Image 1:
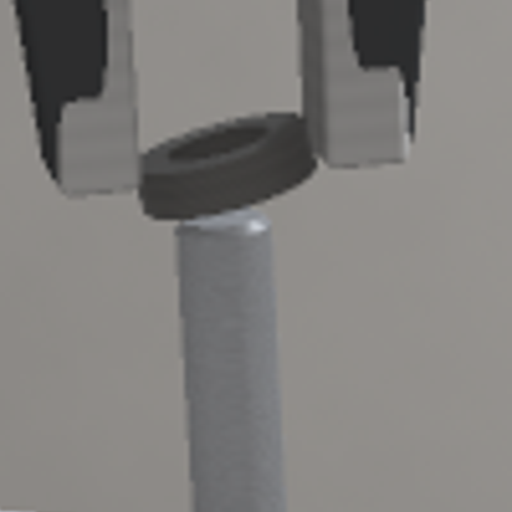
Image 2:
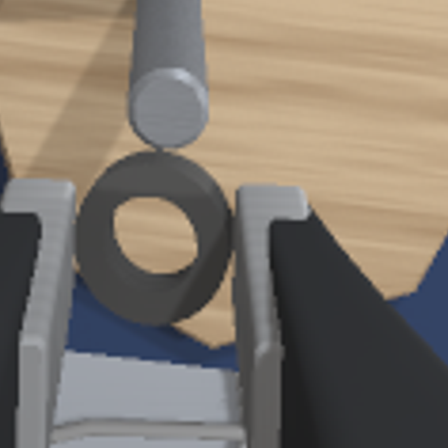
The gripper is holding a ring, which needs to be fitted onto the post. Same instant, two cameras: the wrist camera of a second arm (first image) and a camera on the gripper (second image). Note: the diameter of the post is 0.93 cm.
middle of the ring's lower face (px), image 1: (230, 190)
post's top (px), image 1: (222, 217)
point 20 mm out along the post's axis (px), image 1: (211, 14)
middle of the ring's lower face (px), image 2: (159, 227)
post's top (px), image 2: (168, 111)
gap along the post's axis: 5.2 mm
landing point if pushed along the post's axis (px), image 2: (159, 206)
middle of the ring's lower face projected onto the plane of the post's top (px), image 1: (233, 244)

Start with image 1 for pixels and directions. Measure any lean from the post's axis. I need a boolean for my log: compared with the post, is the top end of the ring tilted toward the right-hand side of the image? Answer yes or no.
no

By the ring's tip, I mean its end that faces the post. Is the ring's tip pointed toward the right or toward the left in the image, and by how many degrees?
Toward the right, 11°

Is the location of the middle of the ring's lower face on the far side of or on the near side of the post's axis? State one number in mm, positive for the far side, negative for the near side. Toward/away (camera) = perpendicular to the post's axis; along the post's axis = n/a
-10.6
